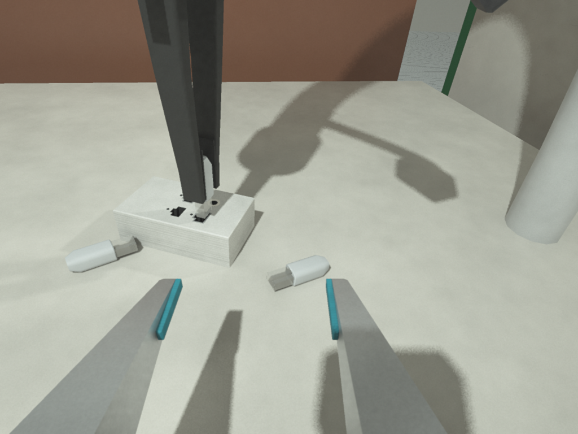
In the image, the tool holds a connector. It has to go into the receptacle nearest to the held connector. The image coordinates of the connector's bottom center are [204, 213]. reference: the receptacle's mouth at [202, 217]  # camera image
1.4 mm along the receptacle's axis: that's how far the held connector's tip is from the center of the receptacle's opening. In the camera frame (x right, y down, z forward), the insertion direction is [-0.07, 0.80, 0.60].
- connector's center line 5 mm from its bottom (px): [203, 207]
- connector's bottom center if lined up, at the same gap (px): [202, 215]
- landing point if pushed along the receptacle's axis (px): [204, 214]
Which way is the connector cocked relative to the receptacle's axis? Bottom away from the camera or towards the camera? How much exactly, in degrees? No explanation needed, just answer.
0 degrees
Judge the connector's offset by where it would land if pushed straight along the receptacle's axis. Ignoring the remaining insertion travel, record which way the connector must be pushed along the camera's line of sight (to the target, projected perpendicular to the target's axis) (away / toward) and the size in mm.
Toward, 2.6 mm
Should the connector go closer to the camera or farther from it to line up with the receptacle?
Closer
